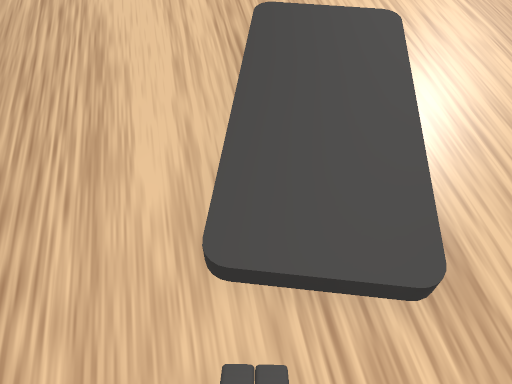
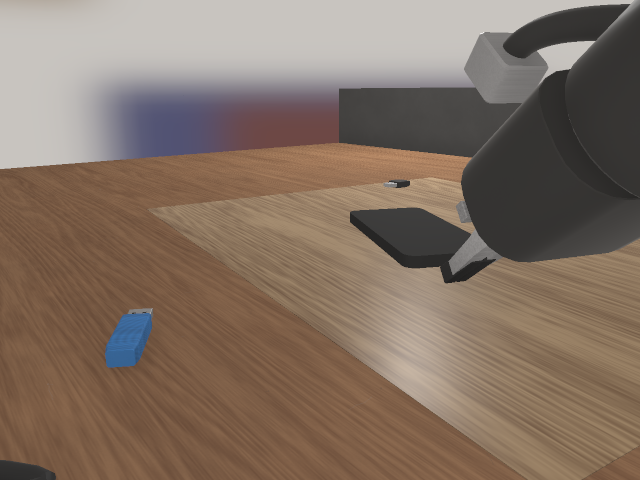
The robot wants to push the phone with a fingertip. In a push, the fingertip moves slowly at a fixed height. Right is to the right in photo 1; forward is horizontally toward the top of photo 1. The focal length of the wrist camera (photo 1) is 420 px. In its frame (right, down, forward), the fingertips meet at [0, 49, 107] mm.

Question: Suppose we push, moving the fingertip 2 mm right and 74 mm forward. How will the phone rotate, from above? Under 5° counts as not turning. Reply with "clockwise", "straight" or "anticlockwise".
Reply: clockwise
